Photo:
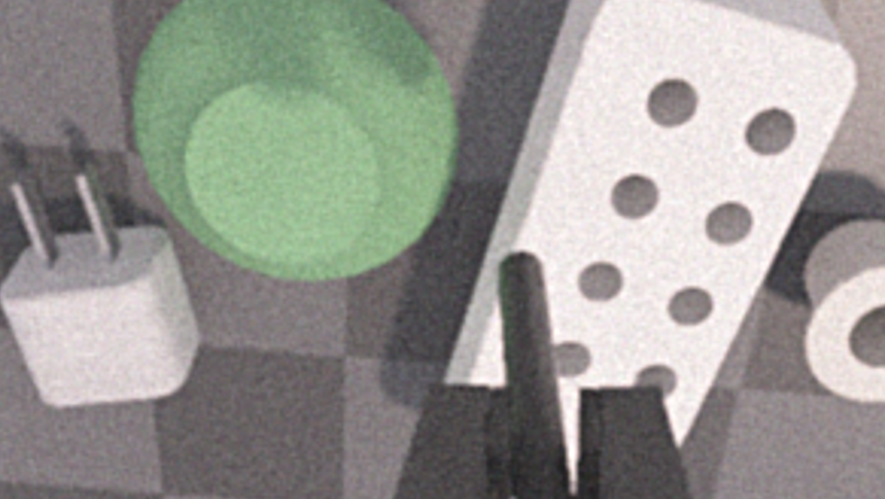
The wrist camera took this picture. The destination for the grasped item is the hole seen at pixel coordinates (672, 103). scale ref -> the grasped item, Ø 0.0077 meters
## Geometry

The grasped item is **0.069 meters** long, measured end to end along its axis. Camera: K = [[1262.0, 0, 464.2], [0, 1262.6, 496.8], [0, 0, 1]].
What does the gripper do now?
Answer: Tilt the grasped item's back end 3.0° to the left, pivoting on its tip. Move the grasped item 26.3 mm to the right and 15.1 mm toward the viewer. Then slide it straight in.
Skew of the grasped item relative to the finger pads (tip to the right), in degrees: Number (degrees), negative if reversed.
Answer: -4.1
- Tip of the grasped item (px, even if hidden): (520, 268)
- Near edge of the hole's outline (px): (670, 77)
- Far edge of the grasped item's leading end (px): (522, 284)
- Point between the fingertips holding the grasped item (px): (543, 456)
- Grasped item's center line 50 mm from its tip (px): (539, 464)
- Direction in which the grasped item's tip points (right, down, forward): [-0.01, -0.64, 0.77]
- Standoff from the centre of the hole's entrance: 20.5 mm
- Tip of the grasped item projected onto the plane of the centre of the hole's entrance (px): (521, 209)
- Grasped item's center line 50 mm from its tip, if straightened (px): (519, 463)
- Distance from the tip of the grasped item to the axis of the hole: 30.3 mm
